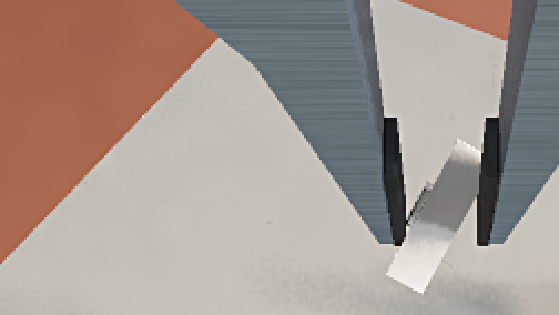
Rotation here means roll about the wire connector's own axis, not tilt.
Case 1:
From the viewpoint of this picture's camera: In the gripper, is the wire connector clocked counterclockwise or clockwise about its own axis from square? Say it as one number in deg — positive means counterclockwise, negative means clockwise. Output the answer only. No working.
-29.0
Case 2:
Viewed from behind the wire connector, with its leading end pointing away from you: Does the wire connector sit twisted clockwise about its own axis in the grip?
yes
